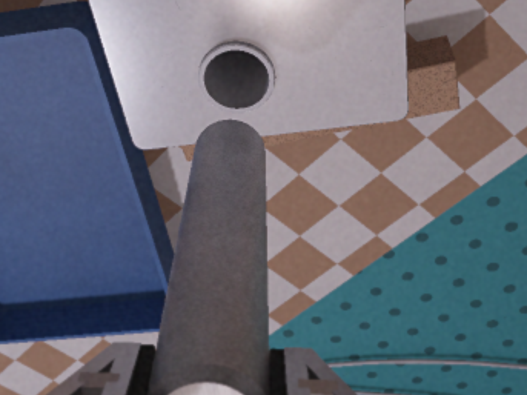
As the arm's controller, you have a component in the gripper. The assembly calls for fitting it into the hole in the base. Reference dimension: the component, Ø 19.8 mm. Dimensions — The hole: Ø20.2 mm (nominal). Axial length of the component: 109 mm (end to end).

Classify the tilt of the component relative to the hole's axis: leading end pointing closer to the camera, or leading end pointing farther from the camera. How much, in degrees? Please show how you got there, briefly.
If it were straight, the component would be seen about 34° from end-on
It's seen about 23° from end-on
Its back end leans 34 - 23 = 11° closer to the camera, so its leading end points farther from the camera
Answer: 11° farther

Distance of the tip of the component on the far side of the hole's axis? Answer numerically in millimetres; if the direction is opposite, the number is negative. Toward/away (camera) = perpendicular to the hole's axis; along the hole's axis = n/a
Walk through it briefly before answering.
Leading end at [230, 150], hole at [236, 80]
Gap along the axis ≈ 30.8 mm
Pushed straight in, it lands at [236, 94]
Its miss has a component of 14.2 px farther from the camera
Scale that way ≈ 2.86 px/mm
Offset = 14.2 / 2.86 = 5.0 mm
Answer: 5.0
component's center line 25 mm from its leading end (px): [226, 188]
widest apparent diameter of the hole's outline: 66 px
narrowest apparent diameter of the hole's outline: 58 px
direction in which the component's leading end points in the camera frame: [0.02, -0.49, 0.87]
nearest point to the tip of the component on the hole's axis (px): [230, 135]
